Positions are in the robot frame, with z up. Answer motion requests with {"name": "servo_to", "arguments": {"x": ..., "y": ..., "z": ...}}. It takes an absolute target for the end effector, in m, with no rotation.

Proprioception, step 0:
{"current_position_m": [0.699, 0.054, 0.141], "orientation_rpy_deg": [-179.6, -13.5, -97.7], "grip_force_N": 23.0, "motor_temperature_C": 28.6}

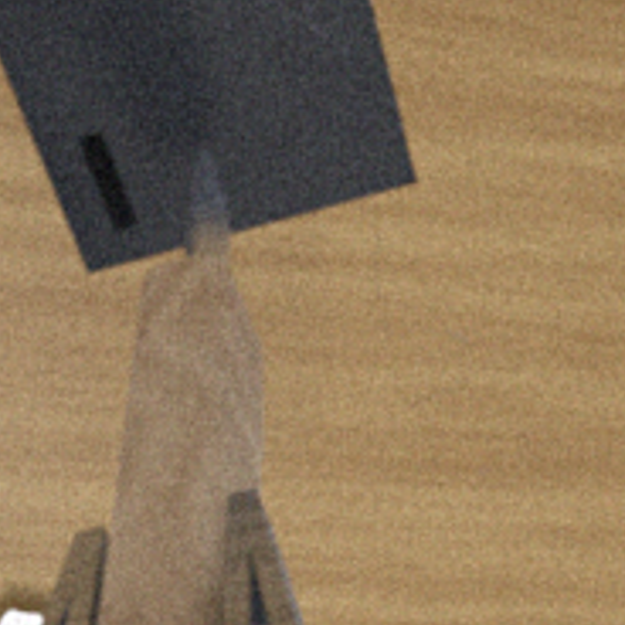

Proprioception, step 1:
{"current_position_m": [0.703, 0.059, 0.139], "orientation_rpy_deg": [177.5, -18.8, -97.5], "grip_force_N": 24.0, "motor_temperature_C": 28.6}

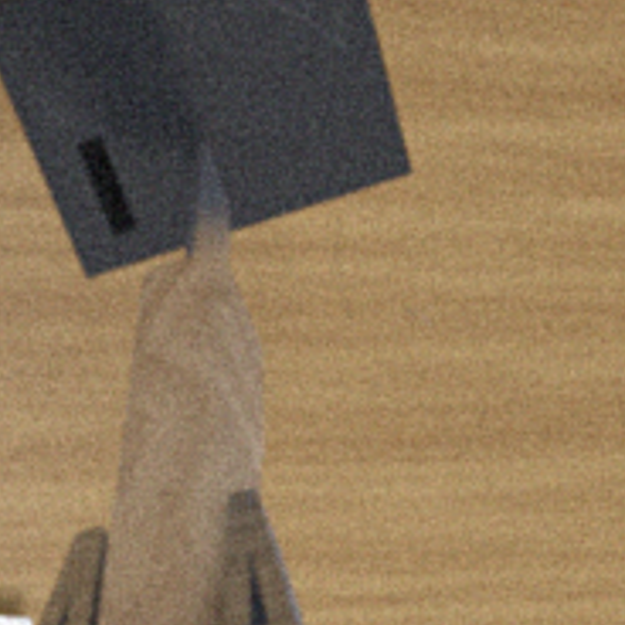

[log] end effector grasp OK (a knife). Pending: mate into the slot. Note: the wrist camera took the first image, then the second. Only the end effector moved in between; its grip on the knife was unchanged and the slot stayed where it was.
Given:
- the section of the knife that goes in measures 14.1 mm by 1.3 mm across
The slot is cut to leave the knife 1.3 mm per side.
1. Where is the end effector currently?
[0.703, 0.059, 0.139]
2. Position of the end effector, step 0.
[0.699, 0.054, 0.141]
